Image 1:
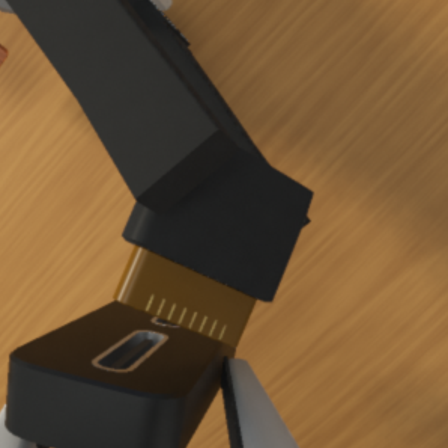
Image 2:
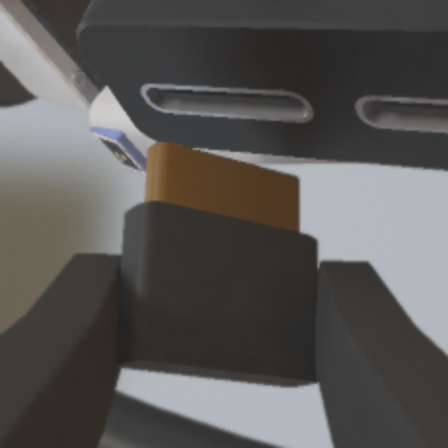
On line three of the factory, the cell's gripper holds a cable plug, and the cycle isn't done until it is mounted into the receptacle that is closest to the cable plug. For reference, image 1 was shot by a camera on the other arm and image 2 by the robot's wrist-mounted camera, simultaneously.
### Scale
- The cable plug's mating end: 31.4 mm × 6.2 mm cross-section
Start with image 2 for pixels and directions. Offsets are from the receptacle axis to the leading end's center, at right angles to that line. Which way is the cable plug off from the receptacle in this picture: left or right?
right
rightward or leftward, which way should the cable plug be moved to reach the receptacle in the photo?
leftward
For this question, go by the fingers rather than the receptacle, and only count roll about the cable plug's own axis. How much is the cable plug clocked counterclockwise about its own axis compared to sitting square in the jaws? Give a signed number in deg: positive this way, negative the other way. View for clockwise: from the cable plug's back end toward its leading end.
-30.3
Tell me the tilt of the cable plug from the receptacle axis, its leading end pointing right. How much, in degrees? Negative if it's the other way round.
-17.8
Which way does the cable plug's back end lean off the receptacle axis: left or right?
right
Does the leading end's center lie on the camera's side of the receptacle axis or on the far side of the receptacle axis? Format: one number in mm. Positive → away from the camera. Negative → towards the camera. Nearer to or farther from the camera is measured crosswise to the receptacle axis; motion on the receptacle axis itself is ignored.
8
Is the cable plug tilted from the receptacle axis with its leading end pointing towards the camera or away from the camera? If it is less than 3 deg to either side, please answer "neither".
towards
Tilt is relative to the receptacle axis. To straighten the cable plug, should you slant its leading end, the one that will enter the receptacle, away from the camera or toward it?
away
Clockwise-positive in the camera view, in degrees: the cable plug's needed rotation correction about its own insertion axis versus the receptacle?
-52.0°
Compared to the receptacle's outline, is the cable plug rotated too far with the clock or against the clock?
with
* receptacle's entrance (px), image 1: (133, 348)
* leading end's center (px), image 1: (177, 324)
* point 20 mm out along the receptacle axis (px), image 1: (145, 259)
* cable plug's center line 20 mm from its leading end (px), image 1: (213, 238)
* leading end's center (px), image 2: (226, 164)
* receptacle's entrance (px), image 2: (223, 102)
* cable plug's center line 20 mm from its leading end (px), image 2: (223, 268)
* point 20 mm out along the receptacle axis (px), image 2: (186, 195)
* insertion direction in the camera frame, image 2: [0.32, -0.86, 0.40]
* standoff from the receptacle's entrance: 7 mm
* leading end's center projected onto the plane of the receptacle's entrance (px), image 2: (238, 131)
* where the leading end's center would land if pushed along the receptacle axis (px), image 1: (172, 357)
